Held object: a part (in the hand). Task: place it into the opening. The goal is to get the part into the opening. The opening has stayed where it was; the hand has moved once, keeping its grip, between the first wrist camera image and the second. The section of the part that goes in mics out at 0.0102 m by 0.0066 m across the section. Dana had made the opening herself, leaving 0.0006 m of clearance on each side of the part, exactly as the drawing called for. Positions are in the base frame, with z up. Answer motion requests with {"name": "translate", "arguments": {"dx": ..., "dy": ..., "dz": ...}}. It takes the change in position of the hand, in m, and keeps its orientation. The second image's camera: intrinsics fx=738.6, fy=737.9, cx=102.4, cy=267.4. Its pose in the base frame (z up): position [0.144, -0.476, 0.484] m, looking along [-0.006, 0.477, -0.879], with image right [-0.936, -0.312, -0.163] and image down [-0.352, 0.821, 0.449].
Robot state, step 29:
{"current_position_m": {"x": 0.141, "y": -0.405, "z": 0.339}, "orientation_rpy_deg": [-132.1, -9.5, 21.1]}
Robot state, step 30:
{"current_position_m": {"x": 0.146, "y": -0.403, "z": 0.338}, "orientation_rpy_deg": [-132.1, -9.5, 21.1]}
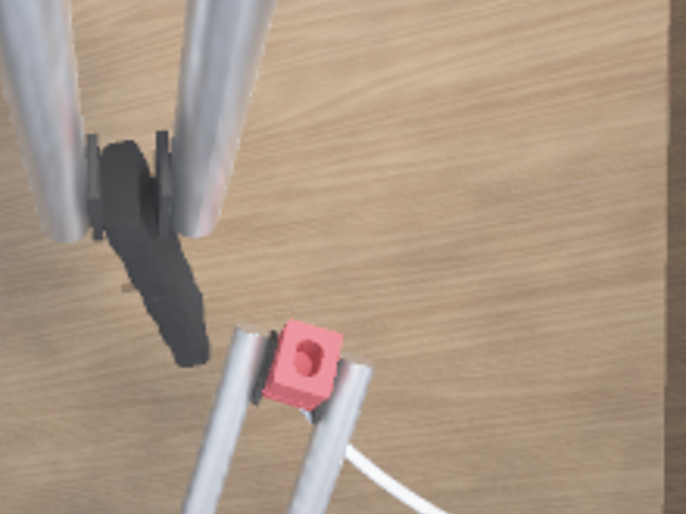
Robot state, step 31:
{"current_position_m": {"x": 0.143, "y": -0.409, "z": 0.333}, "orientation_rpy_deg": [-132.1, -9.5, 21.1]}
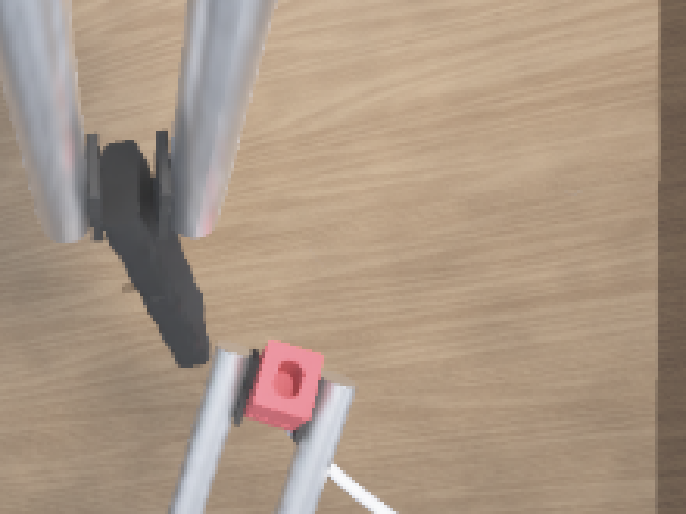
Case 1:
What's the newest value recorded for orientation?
[-132.1, -9.5, 21.1]
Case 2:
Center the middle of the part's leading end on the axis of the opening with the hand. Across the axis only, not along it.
{"name": "translate", "arguments": {"dx": -0.027, "dy": -0.004, "dz": 0.003}}
